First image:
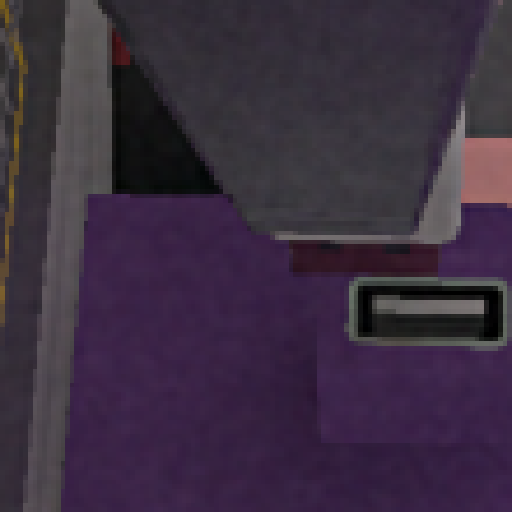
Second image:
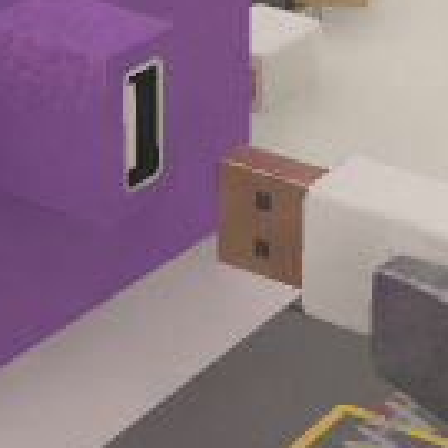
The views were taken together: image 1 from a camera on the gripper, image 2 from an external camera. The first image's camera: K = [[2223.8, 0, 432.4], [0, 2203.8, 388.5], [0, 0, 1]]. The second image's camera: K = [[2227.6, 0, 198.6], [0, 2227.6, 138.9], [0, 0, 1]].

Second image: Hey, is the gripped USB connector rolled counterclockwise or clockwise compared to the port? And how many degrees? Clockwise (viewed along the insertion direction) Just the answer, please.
0 deg

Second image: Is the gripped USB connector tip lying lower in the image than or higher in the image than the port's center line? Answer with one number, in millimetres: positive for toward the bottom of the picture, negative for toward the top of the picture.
5

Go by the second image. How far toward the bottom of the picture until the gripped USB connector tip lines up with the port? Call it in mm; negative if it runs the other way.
-5

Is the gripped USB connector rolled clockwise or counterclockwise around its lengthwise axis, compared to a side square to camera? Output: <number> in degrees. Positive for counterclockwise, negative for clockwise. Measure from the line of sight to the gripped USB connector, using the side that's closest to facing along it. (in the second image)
32

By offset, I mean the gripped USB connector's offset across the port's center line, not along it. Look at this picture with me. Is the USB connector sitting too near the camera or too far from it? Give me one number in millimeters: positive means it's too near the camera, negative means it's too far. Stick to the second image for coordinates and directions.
-3 mm

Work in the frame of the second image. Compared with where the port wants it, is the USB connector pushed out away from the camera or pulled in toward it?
Pushed out
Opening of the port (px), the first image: (429, 311)
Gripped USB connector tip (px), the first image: (365, 251)
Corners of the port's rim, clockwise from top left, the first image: (356, 283), (502, 286), (502, 341), (355, 337)
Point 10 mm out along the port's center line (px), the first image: (431, 262)
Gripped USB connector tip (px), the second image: (228, 202)
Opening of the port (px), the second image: (142, 126)
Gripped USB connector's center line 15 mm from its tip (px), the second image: (352, 241)
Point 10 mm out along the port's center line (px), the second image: (219, 150)
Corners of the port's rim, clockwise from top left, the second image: (126, 78), (157, 62), (158, 171), (128, 189)
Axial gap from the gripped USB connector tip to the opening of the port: 11 mm
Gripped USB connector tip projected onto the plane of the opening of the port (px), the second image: (142, 173)
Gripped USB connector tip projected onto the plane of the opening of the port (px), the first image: (367, 307)
